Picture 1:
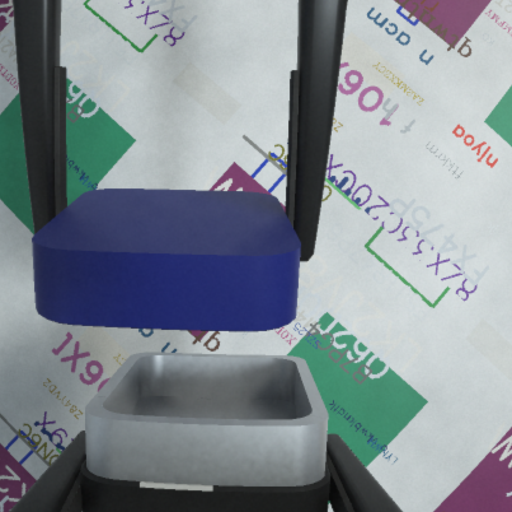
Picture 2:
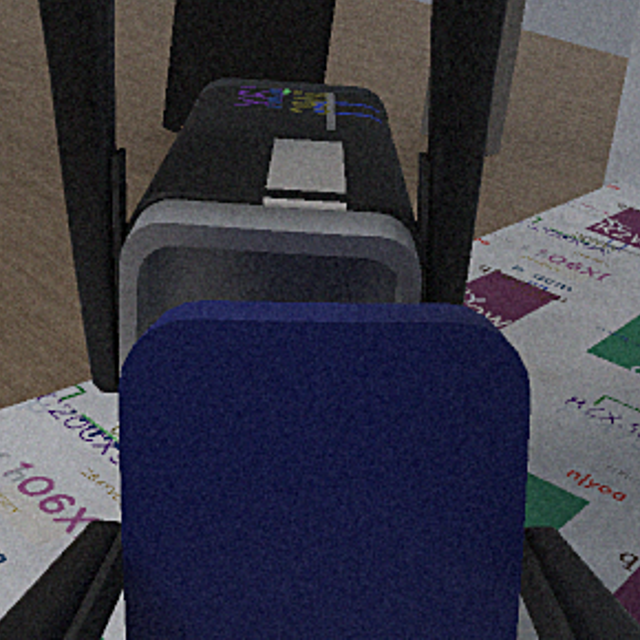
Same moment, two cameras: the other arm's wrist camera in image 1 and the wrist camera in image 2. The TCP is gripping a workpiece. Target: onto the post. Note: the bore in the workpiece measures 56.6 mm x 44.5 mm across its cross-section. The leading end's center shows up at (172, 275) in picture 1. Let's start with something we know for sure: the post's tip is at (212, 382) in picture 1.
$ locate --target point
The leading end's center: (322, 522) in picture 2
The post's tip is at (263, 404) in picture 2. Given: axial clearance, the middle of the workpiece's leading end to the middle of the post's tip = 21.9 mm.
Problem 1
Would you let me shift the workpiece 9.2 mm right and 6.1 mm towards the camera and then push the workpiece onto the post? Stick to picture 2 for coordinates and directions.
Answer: Not yet. That move goes the wrong way. Tilt the workpiece's rear end 12.7 degrees away from the camera, pivoting on its leading end. Turn it 2.9 degrees clockwise, as seen from its rear end. Shift the workpiece 9.2 mm left and 6.1 mm towards the camera. Then guide it straight on.
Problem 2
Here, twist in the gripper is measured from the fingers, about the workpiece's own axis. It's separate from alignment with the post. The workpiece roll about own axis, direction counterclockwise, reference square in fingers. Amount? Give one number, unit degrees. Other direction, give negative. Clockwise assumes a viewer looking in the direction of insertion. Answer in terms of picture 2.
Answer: 0.0
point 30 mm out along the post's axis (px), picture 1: (214, 239)
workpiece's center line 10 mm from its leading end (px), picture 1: (173, 230)
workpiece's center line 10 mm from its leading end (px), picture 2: (322, 551)
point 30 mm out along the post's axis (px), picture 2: (250, 515)
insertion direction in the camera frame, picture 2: [-0.01, -0.15, 0.99]
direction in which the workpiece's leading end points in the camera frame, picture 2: [0.00, 0.08, 1.00]
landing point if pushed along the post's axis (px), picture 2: (322, 442)
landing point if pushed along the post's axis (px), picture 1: (171, 373)
